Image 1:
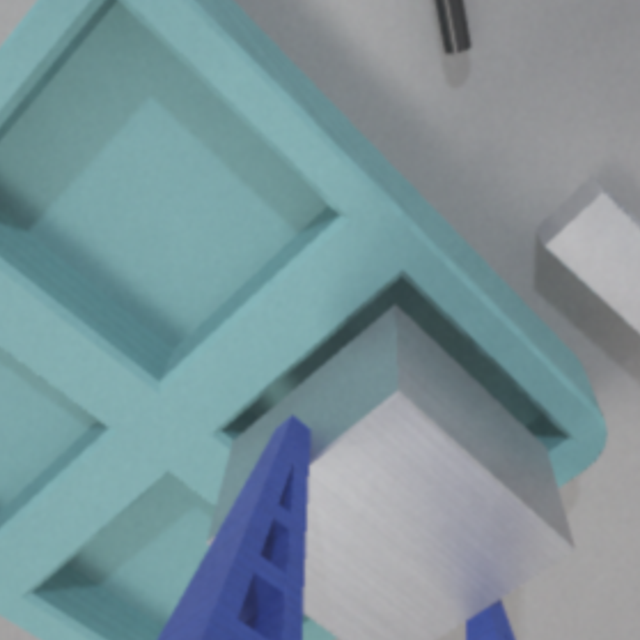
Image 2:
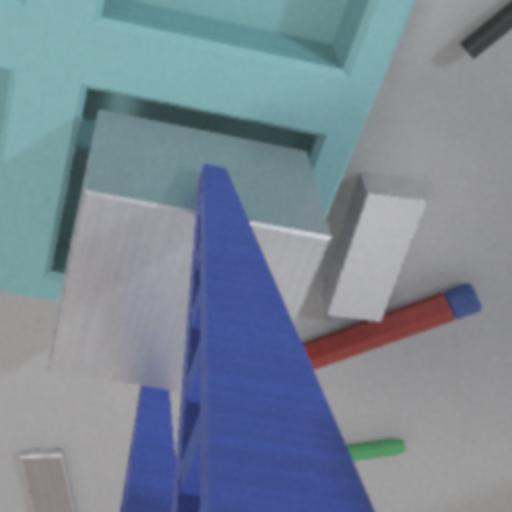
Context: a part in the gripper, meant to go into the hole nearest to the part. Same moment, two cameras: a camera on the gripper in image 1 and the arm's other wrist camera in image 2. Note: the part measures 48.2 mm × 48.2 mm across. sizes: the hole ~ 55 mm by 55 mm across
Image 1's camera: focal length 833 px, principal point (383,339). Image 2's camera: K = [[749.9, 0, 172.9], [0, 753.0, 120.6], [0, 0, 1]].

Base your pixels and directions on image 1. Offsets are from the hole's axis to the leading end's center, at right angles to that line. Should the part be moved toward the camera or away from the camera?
away from the camera
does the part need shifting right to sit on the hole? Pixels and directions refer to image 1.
yes
